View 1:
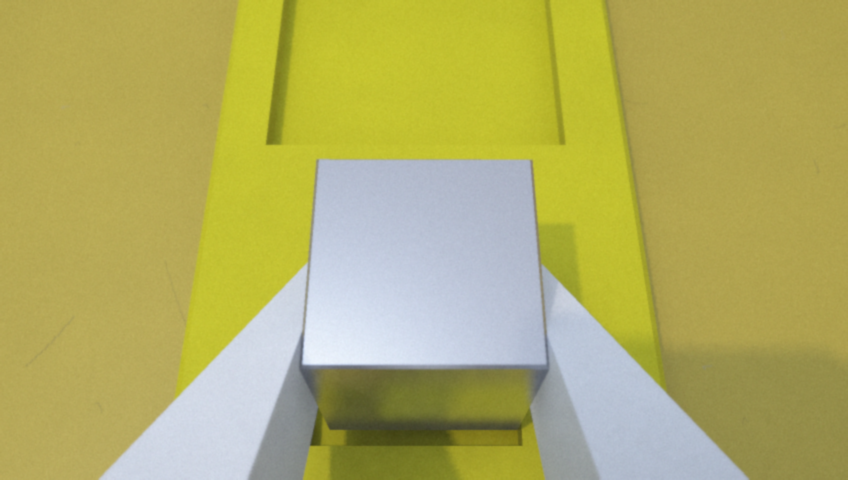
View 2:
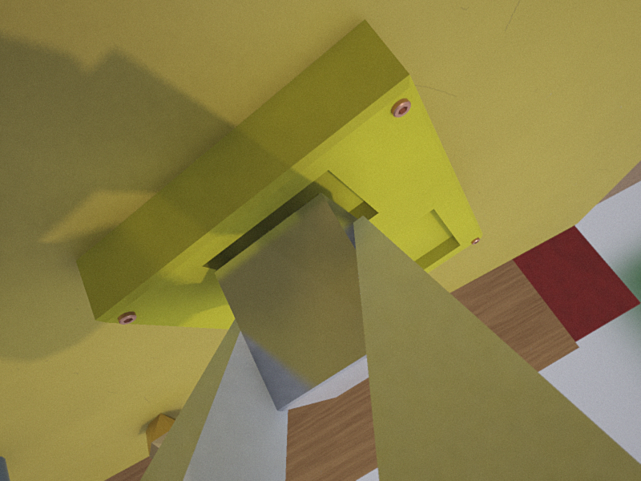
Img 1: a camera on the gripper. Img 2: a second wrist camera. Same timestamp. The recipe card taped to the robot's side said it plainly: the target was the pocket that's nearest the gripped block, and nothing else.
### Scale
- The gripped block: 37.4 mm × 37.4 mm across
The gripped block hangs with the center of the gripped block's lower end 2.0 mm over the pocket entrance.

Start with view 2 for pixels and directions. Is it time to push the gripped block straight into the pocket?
Yes. It's lined up and straight, so guide it straight in.
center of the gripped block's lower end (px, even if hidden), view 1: (423, 341)
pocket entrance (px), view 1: (414, 342)
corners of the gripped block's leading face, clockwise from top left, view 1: (342, 264), (504, 264), (513, 428), (333, 427)
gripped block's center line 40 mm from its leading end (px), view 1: (424, 259)
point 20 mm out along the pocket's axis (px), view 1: (413, 307)
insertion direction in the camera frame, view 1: [0.00, 0.46, 0.89]
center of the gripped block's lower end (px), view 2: (296, 245)
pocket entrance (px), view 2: (299, 237)
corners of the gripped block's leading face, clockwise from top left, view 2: (216, 270), (319, 192), (364, 224), (278, 285)
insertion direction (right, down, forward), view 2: [-0.46, -0.80, 0.39]
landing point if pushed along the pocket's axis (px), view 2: (293, 240)
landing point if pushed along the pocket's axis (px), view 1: (423, 344)
